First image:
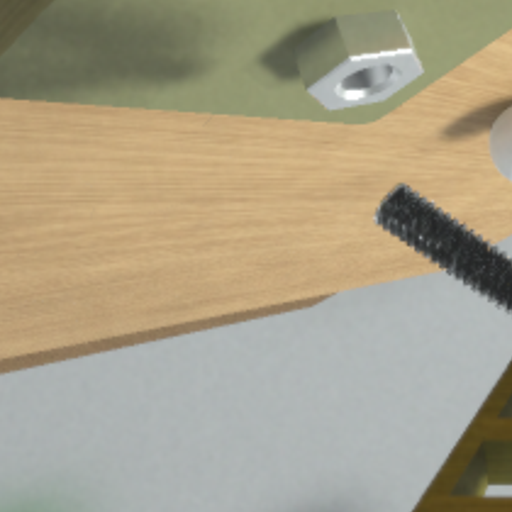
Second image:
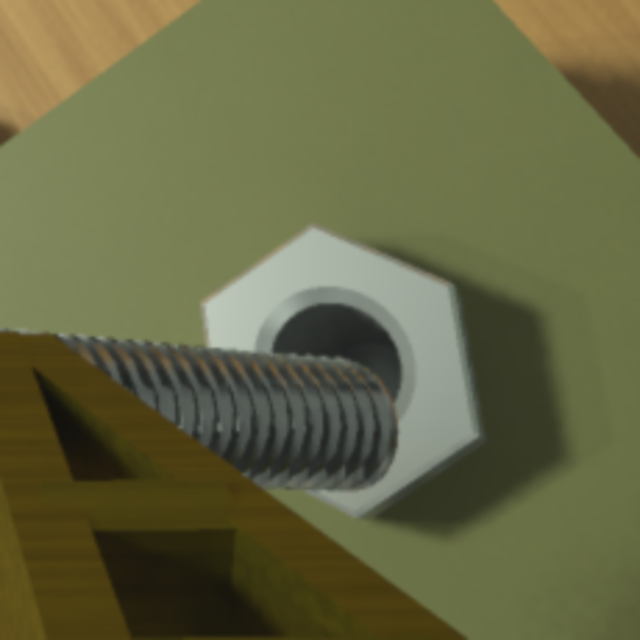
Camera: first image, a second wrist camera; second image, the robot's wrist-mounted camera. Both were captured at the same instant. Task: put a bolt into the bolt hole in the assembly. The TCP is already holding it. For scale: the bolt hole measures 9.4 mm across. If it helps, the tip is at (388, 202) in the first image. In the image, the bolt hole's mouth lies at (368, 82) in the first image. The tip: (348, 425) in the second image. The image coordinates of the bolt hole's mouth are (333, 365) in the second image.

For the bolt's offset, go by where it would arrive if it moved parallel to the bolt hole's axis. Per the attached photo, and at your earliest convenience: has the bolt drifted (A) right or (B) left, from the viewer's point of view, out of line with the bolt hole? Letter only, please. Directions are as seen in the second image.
A
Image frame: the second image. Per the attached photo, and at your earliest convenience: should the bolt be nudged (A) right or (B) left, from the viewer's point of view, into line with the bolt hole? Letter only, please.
B
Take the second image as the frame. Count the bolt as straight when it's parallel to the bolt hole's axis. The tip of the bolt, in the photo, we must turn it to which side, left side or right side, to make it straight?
left
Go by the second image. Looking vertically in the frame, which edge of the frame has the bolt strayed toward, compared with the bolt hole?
The bottom edge
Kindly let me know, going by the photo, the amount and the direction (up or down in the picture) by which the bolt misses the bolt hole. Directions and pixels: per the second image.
Down, 5.7 mm
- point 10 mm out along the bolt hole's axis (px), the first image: (387, 133)
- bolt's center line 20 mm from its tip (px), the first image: (493, 274)
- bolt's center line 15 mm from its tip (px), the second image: (174, 413)
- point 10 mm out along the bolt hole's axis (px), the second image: (315, 352)
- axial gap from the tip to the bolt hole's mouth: 22.7 mm
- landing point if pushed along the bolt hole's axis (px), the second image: (385, 445)
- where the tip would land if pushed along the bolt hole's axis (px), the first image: (343, 76)
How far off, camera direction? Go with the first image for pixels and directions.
5.3 mm too close to the camera.
